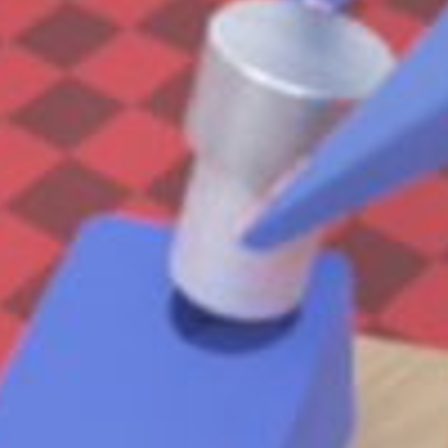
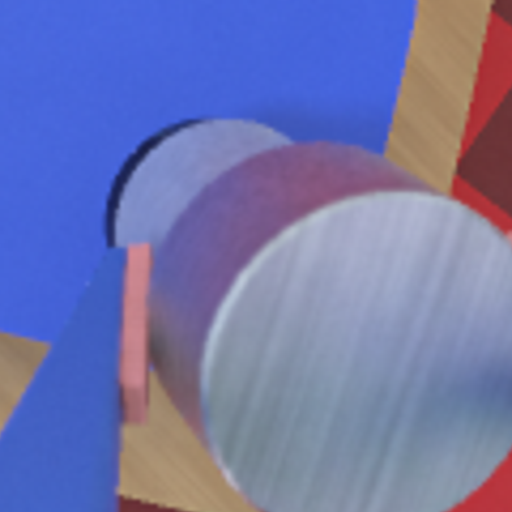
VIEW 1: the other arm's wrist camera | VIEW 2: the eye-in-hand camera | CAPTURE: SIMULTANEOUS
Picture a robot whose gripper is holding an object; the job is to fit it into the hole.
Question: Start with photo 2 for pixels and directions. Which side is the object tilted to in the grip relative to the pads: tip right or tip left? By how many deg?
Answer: 17° left
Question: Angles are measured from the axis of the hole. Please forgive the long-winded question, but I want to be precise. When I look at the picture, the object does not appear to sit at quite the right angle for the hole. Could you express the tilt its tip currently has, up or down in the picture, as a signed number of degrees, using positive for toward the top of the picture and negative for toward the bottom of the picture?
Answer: +17°
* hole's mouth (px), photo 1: (235, 305)
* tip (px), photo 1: (233, 283)
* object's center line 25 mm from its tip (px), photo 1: (266, 173)
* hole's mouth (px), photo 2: (211, 223)
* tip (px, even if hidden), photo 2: (217, 222)
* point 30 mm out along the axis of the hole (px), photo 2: (247, 212)
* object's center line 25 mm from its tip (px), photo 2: (285, 285)
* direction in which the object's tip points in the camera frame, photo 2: [-0.21, -0.23, 0.95]
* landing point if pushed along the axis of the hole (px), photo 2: (211, 224)
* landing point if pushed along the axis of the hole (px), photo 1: (235, 305)
